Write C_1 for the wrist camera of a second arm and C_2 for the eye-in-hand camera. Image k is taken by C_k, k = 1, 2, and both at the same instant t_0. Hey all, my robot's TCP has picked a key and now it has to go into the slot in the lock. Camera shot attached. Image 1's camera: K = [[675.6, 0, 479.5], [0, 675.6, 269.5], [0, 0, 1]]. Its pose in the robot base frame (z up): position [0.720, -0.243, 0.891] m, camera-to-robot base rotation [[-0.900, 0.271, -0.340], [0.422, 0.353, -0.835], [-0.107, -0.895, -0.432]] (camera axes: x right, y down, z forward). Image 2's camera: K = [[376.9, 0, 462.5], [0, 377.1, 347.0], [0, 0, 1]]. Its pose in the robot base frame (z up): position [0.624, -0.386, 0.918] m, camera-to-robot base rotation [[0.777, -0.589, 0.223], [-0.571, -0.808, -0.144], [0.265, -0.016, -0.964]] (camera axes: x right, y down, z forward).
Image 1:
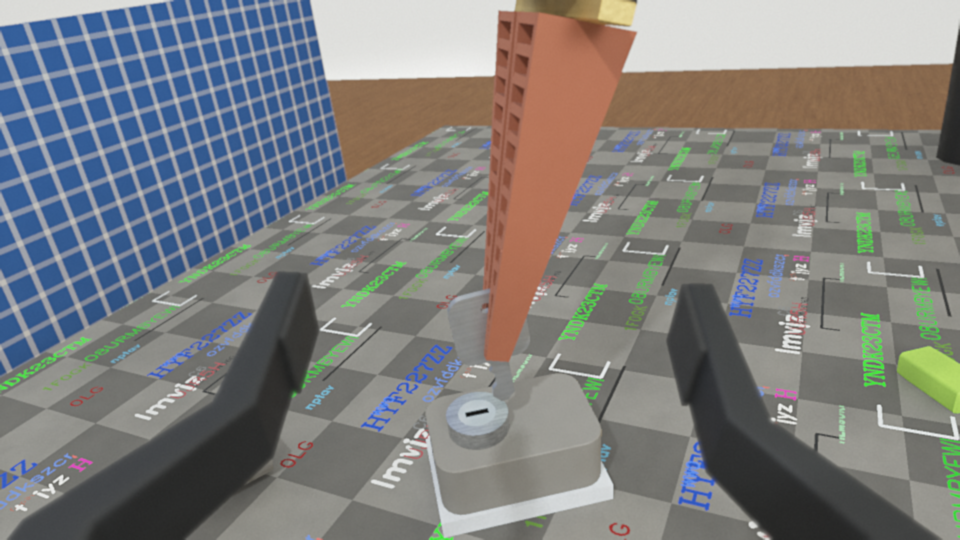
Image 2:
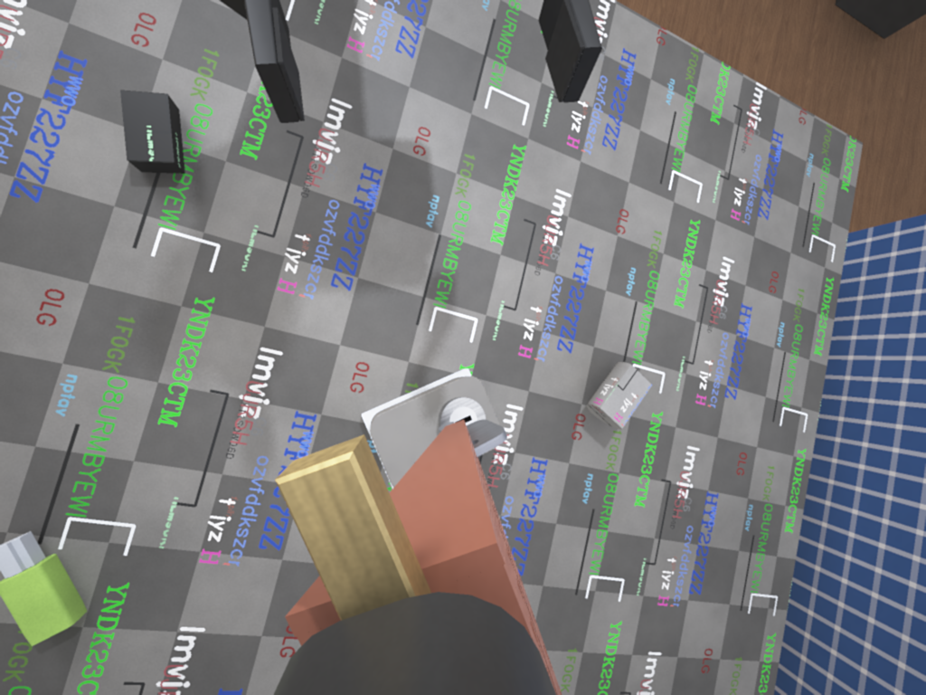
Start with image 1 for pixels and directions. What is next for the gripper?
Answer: Tilt the key's tail end 5° right and 7° to the near side, pivoting on its tip. Shift the key 11 mm left and 1 mm to the far side. Then guide it straight in.
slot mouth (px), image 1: x=476, y=412
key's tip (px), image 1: x=504, y=398
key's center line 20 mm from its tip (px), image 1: x=495, y=354
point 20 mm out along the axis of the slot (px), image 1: x=472, y=373
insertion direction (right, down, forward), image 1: [0.09, 0.85, 0.51]
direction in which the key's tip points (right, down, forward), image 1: [0.19, 0.90, 0.40]
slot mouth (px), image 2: x=463, y=421
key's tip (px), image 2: x=445, y=426
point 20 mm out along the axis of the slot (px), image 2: x=473, y=424
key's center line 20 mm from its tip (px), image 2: x=458, y=434
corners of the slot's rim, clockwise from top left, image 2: x=454, y=422, x=470, y=414, x=472, y=419, x=456, y=427
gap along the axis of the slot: 7 mm
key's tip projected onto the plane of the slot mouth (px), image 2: x=442, y=424
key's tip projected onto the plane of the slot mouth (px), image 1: x=505, y=412
